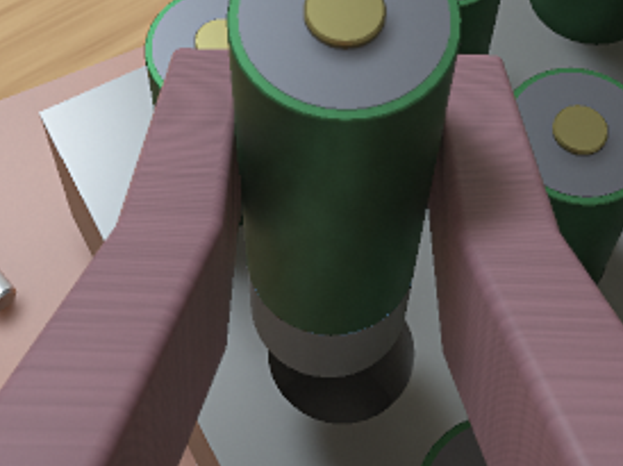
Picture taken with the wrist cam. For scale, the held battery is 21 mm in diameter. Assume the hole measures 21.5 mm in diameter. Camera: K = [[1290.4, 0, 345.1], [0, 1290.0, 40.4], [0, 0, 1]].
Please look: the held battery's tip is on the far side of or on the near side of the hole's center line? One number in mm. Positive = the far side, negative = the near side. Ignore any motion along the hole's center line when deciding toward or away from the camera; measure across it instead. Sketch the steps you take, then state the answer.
Lower end at [328, 301], hole at [341, 350]
Gap along the axis ≈ 17.9 mm
Pushed straight in, it lands at [326, 349]
Its miss has a component of 0.6 px to the far side
Scale that way ≈ 6.59 px/mm
Offset = 0.6 / 6.59 = 0.1 mm
=> 0.1

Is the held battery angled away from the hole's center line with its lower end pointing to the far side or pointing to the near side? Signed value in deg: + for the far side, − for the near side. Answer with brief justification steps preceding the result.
Lower end at [328, 301]
50 mm back along its center line: [338, 124]
If it were straight, that would be at [339, 111]
The difference has a component of 12.3 px to the near side
At about 8.44 px/mm, that's 12.3 / 8.44 = 1.5 mm
Its back end leans asin(1.5 / 50) = 2° that way, so its lower end points to the far side
=> 2

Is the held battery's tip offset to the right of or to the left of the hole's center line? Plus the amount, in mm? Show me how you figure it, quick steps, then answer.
Lower end at [328, 301], hole at [341, 350]
Gap along the axis ≈ 17.9 mm
Pushed straight in, it lands at [326, 349]
Its miss has a component of 15.4 px left
Scale that way ≈ 6.84 px/mm
Offset = 15.4 / 6.84 = 2.3 mm
=> 2.3 mm left

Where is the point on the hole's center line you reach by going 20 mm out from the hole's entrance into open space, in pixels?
[345, 297]

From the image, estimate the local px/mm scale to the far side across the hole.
6.6

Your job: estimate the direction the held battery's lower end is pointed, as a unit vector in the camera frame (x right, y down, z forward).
[-0.03, 0.53, 0.85]
